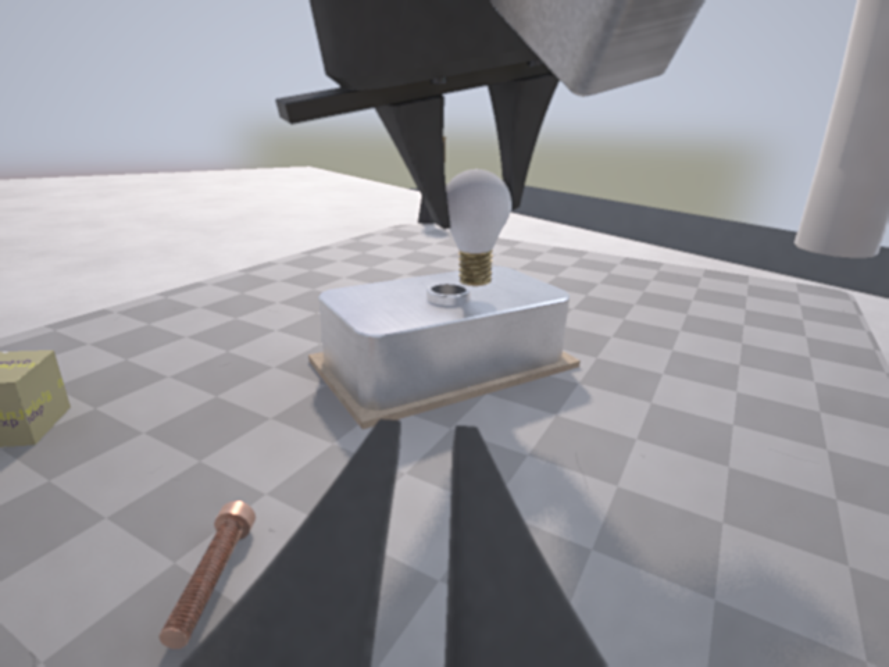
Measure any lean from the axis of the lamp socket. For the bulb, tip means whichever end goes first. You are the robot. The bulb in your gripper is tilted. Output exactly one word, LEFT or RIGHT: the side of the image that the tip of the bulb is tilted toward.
RIGHT
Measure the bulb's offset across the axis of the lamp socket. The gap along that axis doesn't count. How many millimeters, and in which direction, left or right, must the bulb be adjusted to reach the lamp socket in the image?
10.7 mm, left
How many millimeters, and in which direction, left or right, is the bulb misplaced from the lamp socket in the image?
10.7 mm, right
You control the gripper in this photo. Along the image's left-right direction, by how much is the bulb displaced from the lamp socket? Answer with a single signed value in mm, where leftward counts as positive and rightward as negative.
-10.7 mm
